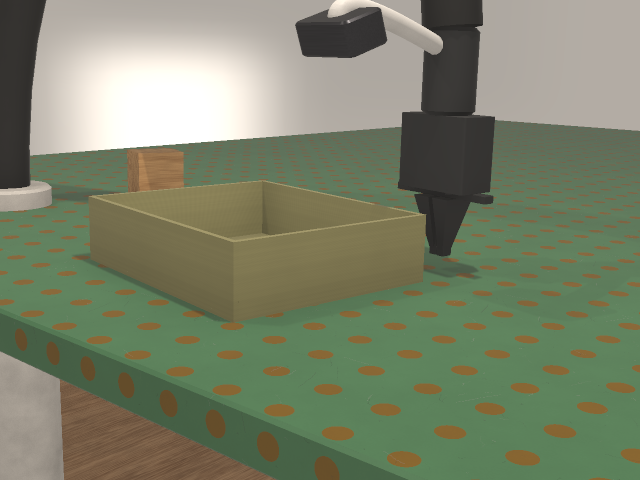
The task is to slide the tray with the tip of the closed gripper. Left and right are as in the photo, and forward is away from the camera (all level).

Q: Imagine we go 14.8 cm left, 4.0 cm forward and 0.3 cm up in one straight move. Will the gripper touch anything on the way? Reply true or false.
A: true
